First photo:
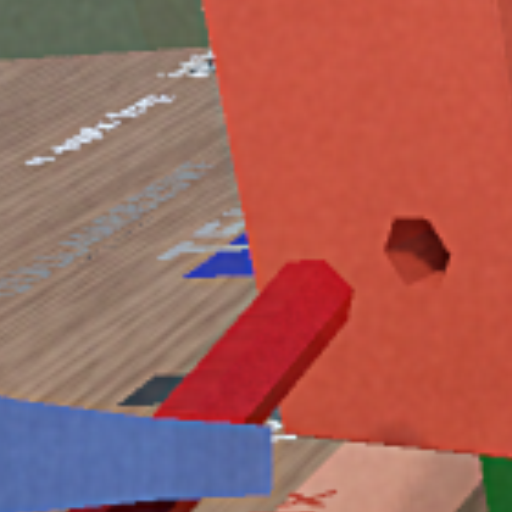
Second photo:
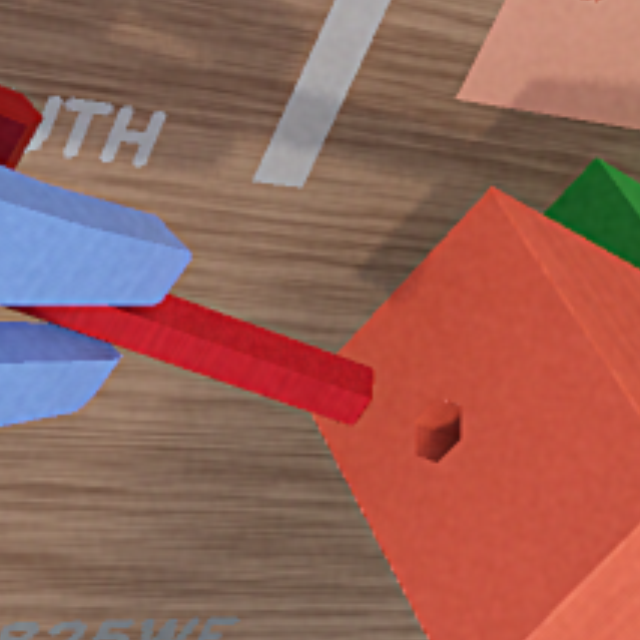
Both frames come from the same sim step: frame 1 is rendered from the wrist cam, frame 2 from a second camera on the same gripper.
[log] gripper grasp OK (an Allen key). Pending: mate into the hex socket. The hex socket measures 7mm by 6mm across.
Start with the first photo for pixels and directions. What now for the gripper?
Swing the Allen key's tail end 16.4° toward the top of the picture and 4.8° to the far side, pivoting on its tip. Turn it 2.5° clockwise, as seen from its tail end. Shift the Allen key 0.7 mm toward the bottom of the picture. Then push it straight in.
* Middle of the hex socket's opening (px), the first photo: [417, 253]
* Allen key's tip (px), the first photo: [320, 288]
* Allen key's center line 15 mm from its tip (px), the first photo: [231, 393]
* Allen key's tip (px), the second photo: [359, 396]
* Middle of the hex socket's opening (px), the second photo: [437, 429]
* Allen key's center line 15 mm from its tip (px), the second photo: [213, 344]
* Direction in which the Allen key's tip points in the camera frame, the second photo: [0.77, 0.33, 0.55]
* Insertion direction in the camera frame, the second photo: [0.56, 0.32, 0.76]
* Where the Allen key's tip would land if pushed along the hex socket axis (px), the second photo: [442, 430]
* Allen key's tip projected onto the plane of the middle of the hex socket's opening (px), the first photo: [411, 246]
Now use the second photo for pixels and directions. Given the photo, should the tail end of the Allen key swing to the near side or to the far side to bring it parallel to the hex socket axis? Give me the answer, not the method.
Near side
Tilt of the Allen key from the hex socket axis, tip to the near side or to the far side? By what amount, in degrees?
Near side, 16.9°
